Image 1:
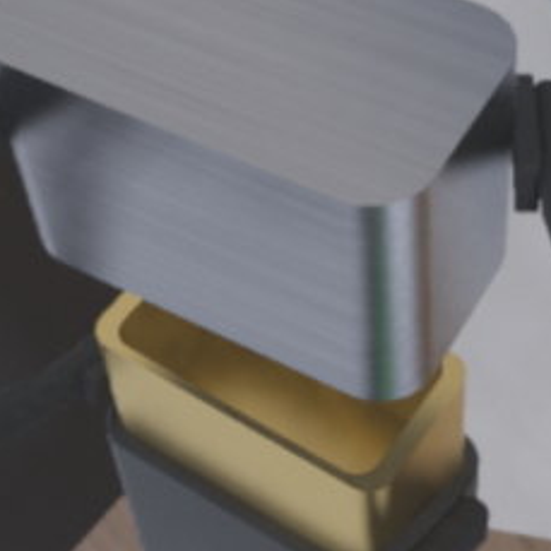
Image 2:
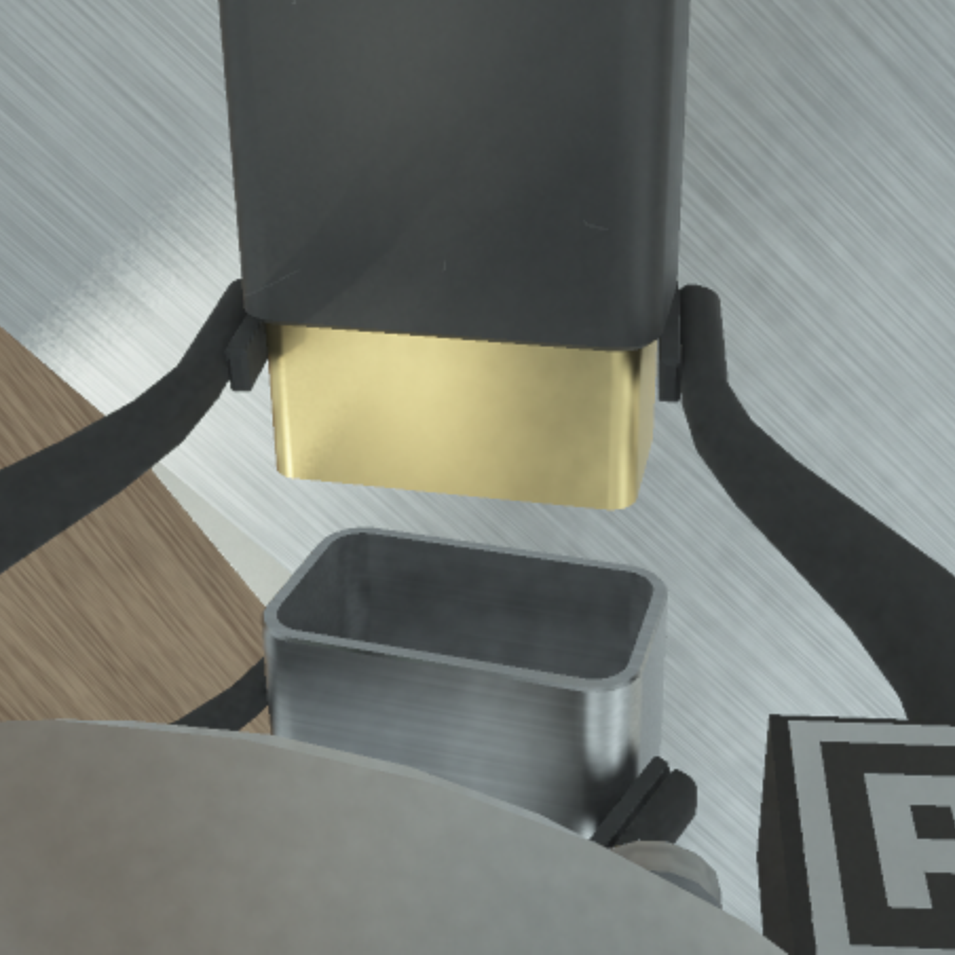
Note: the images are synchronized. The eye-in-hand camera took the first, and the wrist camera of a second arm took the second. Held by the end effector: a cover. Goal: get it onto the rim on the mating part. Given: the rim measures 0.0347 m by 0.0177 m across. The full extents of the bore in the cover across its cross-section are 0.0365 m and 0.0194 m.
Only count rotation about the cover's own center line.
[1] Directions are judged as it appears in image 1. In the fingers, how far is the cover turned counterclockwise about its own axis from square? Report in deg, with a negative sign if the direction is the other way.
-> -26
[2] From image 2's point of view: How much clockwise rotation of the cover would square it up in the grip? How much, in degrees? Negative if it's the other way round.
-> 26
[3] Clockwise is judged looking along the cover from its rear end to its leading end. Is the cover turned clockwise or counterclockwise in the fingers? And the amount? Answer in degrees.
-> 26° clockwise
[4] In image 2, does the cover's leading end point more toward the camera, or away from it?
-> toward
